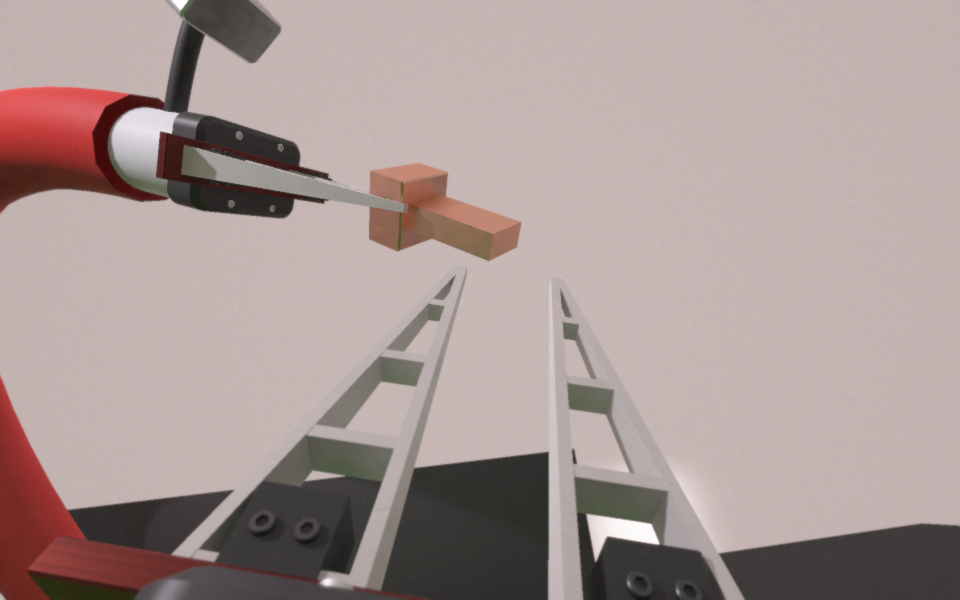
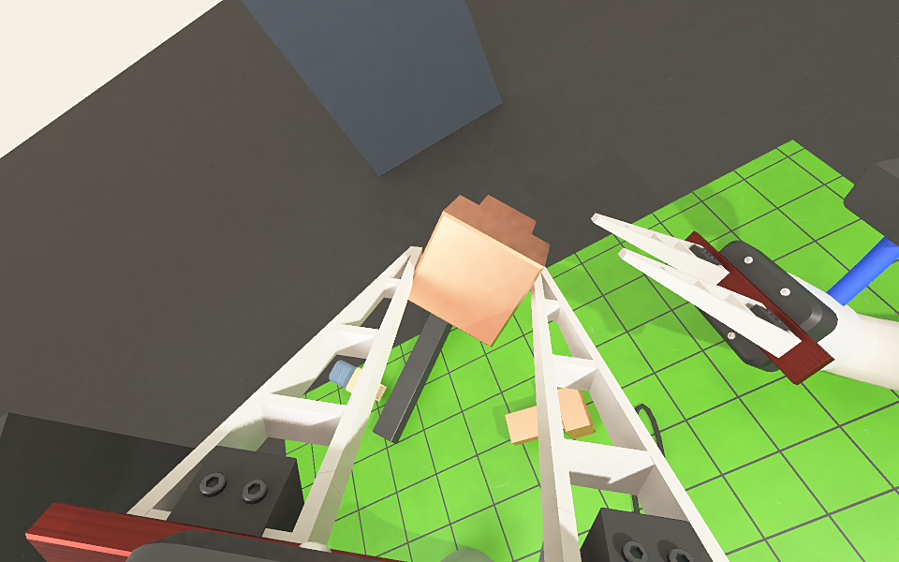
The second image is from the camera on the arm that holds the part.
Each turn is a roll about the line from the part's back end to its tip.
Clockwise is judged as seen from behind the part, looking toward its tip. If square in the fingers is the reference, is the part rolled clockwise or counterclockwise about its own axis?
clockwise
